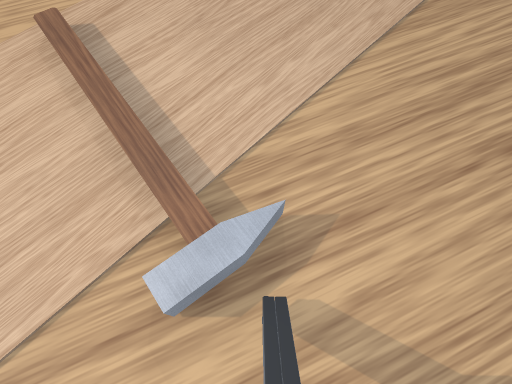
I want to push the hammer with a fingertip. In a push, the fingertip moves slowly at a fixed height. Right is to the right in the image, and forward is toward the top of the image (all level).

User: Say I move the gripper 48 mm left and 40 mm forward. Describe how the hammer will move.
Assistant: It slides along with almost no turn.

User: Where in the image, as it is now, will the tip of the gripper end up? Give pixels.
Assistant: (190, 235)
